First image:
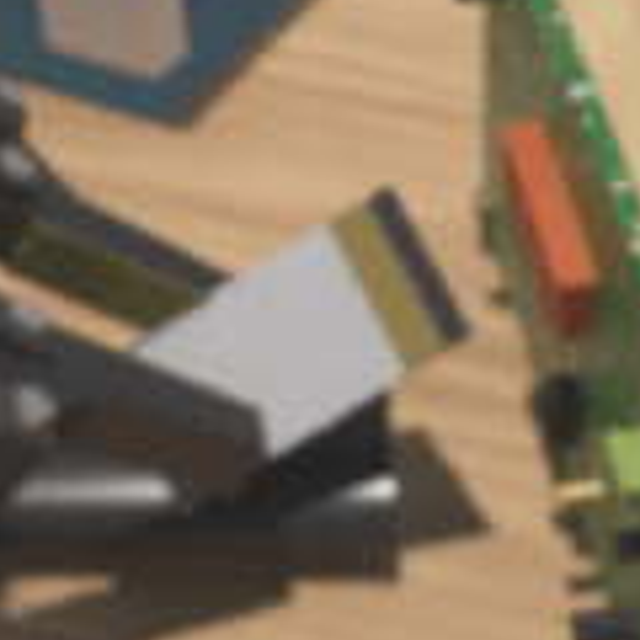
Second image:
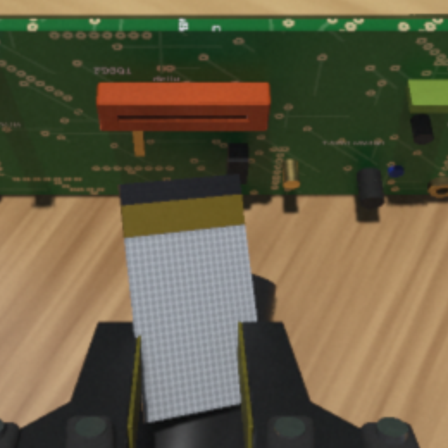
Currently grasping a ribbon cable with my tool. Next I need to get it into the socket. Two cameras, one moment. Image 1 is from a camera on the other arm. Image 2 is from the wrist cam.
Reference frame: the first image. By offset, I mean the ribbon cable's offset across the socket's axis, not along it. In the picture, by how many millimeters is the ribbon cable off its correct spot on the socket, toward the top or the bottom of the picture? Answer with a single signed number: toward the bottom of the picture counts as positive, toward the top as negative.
+1.9 mm
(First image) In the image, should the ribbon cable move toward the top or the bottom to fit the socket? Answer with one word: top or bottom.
top
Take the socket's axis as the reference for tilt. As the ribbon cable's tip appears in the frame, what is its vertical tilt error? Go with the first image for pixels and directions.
Tip tilted up
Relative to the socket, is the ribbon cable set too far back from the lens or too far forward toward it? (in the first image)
Too far back from the lens, 2.4 mm.
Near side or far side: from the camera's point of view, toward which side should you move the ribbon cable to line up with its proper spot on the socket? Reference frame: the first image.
Near side
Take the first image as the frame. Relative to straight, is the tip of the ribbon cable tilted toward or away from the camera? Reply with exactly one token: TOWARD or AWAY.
TOWARD
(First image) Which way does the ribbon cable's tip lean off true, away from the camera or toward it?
Toward
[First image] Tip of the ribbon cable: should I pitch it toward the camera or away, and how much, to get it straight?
Away, 12.1°
